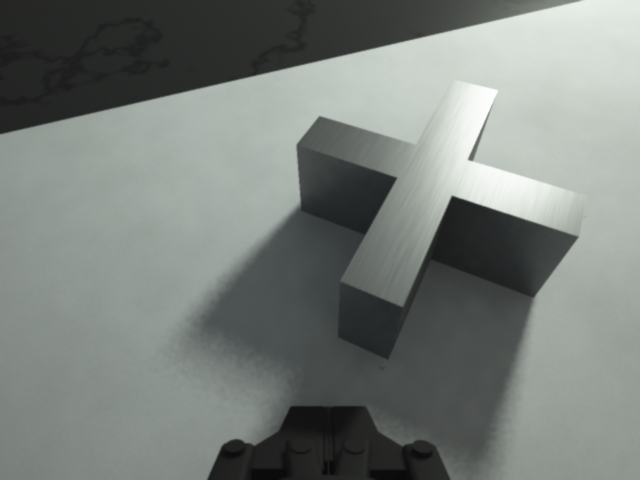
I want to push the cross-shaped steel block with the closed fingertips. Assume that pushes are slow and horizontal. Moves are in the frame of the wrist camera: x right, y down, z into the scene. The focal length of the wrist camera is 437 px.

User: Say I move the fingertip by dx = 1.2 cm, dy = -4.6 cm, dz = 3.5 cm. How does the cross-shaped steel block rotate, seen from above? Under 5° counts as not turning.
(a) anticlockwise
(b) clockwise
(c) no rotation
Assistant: b

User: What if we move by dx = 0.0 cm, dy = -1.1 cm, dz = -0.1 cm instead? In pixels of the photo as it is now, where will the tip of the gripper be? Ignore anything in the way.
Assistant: [328, 388]
